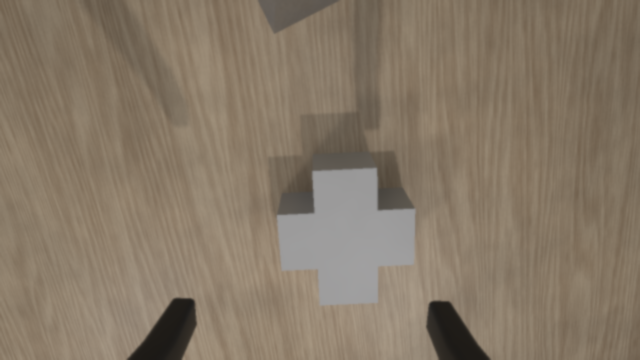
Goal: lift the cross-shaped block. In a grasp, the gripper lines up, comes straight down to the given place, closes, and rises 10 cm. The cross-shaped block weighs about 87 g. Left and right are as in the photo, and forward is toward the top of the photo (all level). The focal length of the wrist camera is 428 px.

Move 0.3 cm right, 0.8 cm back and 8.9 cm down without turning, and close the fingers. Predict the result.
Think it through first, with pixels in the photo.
Open fingertips: (245, 230) and (392, 232)
Their height above the table: -0.3 cm
Way in: a finger hits the cross-shaped block at (408, 249).
Answer: A finger hits the cross-shaped block on the way in.
